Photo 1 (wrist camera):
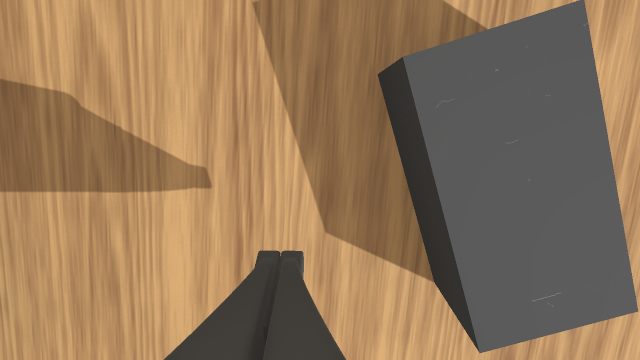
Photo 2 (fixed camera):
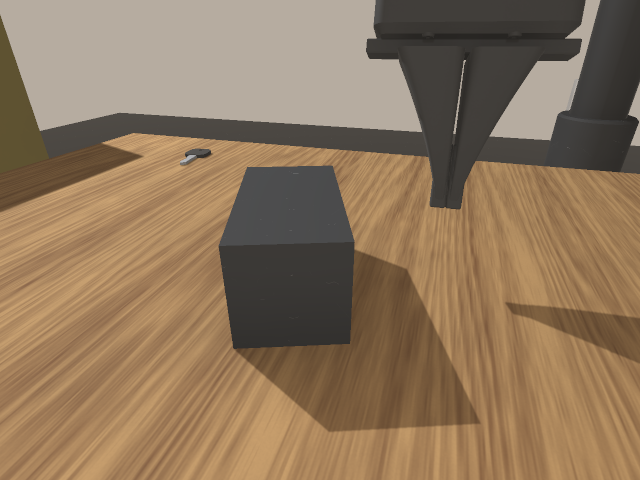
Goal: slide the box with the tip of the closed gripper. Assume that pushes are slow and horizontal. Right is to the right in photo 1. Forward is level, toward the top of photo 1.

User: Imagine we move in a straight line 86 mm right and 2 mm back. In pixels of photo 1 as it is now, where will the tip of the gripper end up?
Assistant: [555, 266]

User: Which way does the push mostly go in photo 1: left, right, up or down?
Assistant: right

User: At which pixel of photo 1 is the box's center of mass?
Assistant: [490, 176]

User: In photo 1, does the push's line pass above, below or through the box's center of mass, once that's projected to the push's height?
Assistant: Below it

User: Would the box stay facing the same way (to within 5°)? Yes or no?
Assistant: No

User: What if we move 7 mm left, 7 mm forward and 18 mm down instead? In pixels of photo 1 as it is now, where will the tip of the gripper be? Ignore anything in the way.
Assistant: [267, 222]

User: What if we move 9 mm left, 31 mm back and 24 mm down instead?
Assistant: [268, 309]

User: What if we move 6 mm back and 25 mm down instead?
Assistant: [289, 249]

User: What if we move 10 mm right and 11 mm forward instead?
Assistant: [312, 226]

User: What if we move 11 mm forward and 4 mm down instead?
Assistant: [281, 224]
